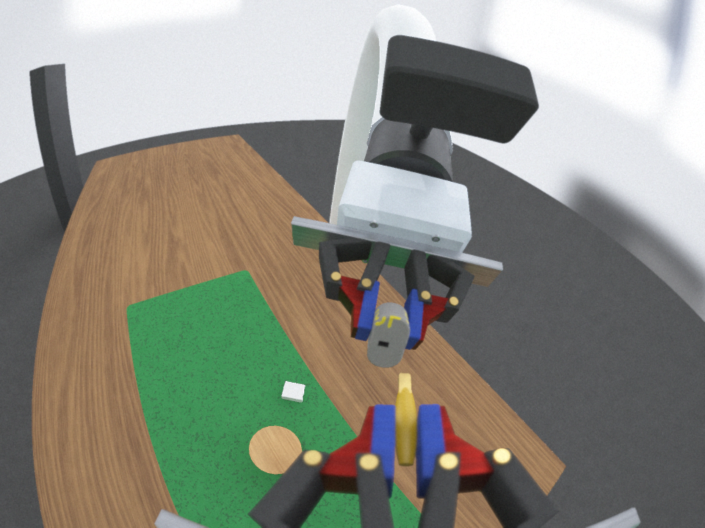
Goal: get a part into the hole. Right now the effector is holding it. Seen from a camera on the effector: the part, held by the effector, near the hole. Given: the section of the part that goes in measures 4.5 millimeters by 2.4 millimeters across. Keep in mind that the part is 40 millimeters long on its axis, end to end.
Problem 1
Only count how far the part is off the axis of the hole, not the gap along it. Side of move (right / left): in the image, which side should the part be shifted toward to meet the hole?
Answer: Left

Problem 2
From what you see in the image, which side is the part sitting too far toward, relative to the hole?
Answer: The right

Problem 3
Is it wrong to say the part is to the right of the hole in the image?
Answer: No

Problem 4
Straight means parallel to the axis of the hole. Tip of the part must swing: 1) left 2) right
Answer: 1

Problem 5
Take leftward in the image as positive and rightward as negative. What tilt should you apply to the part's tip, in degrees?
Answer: 3°

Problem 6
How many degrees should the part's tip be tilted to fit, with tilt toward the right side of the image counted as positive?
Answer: -3°

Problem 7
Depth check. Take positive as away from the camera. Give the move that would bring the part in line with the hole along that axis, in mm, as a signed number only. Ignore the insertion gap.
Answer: -3.2

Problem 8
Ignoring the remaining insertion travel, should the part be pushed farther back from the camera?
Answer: No.

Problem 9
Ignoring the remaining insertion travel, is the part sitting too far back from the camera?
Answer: Yes.

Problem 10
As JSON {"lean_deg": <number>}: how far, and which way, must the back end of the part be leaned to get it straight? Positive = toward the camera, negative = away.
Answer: {"lean_deg": 10}

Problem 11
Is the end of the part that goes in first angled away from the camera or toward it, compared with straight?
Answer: toward

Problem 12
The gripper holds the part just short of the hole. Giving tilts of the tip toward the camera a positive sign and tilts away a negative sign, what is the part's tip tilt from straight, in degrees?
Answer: +10°

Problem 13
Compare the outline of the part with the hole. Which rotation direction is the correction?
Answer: Clockwise
